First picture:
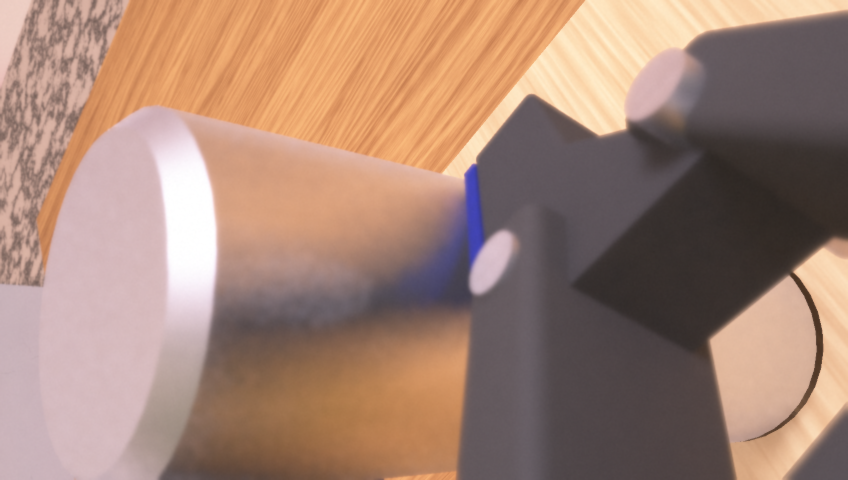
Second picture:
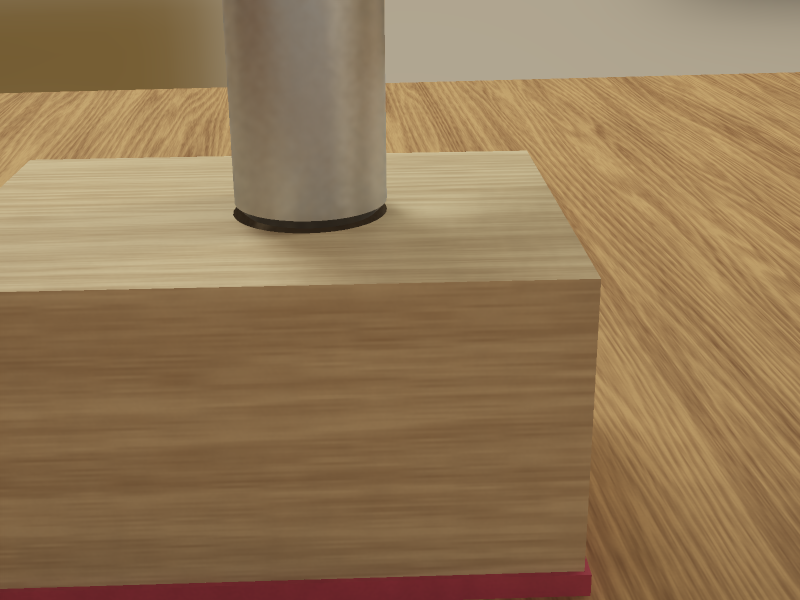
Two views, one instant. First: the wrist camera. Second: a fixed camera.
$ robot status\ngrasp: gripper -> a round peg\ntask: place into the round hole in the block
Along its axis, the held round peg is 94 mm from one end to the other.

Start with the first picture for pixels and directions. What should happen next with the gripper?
It's lined up and straight, so guide it straight in.
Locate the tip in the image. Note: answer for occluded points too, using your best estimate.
(720, 341)
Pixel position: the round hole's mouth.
(720, 340)
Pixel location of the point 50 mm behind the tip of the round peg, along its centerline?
(496, 325)
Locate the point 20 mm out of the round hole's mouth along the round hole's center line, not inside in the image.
(647, 335)
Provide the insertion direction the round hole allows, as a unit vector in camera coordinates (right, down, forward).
[0.75, 0.12, 0.65]
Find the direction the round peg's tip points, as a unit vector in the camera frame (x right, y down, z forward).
[0.74, 0.12, 0.66]
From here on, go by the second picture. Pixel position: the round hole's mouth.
(310, 209)
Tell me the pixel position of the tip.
(311, 208)
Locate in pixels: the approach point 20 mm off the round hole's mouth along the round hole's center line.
(306, 109)
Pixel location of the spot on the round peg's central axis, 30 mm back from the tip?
(305, 54)
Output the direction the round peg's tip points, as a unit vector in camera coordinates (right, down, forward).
[0.01, 0.93, 0.36]
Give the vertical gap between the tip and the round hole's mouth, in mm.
0.2 mm
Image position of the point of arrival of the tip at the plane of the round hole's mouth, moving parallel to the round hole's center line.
(311, 209)
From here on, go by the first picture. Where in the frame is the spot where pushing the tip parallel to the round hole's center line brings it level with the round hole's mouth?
(721, 341)
